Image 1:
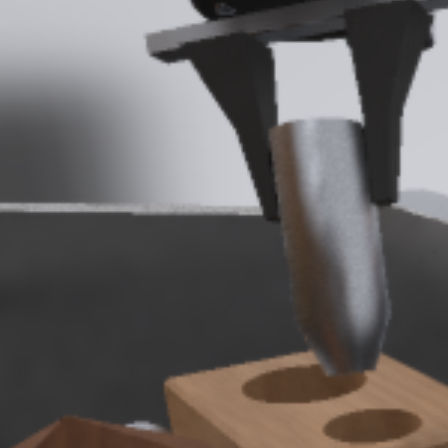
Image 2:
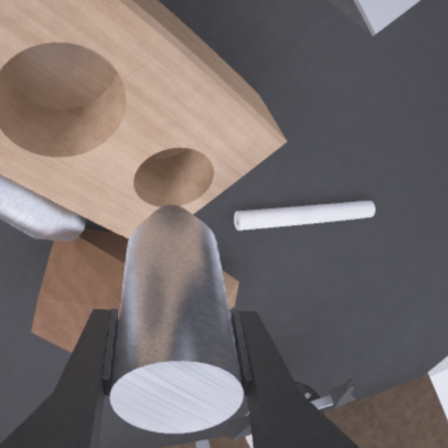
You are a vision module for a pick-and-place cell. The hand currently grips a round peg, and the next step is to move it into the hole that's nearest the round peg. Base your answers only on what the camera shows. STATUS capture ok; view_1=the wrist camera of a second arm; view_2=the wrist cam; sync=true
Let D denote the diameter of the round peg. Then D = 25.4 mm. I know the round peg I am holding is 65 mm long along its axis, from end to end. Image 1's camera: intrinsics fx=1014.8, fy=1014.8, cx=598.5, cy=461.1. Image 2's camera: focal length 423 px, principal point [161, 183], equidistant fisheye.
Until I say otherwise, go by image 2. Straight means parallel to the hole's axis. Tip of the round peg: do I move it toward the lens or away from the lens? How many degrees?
Toward the lens, 19°
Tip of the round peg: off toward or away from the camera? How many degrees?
Away, 19°
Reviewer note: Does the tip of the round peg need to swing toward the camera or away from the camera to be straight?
The tip needs to swing 19° toward the camera.
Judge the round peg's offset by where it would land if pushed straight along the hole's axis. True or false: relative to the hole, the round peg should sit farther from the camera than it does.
False
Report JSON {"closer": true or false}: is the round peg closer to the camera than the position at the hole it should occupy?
{"closer": false}
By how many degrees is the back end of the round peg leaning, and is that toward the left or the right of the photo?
5°, toward the left.
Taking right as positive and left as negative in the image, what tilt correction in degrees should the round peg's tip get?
-5°
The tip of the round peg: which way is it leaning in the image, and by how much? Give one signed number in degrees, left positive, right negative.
-5°
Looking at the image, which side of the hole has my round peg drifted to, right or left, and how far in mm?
Left, 4 mm
